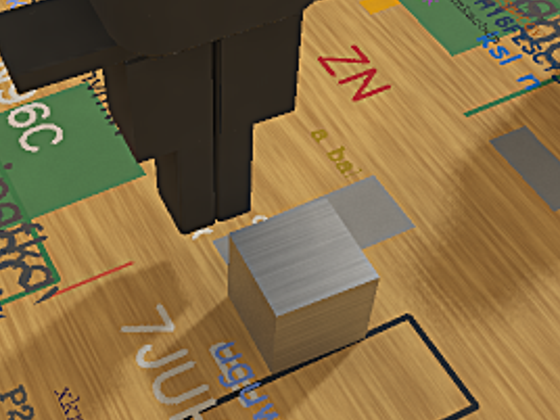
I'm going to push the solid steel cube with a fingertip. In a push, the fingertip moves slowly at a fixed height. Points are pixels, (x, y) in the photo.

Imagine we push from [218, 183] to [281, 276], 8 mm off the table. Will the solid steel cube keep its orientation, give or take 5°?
Yes
